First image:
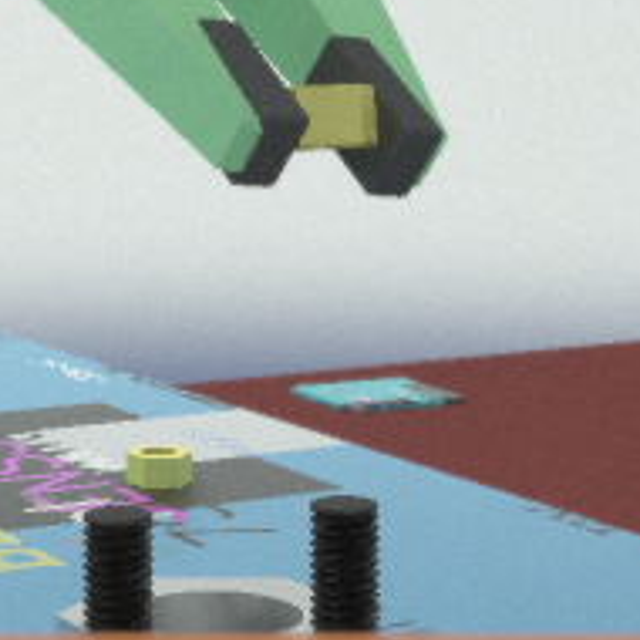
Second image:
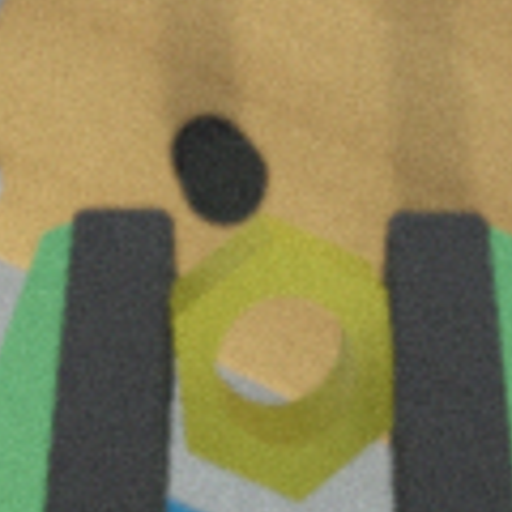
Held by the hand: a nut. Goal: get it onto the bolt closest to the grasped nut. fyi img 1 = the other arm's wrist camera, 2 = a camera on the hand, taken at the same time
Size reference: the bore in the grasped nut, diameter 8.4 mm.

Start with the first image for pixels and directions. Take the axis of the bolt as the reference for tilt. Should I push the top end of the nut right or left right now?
Right
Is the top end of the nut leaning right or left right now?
Left
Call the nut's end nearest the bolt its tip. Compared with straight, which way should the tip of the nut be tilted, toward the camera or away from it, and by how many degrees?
Away from the camera, 5°
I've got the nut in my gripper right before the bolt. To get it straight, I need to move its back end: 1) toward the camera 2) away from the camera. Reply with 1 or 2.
1
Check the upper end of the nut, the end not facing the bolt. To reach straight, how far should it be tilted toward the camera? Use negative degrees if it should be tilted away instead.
5°
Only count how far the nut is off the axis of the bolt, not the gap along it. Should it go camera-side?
Yes.
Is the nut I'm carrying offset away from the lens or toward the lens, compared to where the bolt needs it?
It's offset away from the lens.
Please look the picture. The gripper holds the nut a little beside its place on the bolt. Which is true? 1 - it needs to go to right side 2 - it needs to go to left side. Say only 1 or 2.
1
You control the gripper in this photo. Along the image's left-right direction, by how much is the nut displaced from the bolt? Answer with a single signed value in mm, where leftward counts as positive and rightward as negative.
+3.0 mm
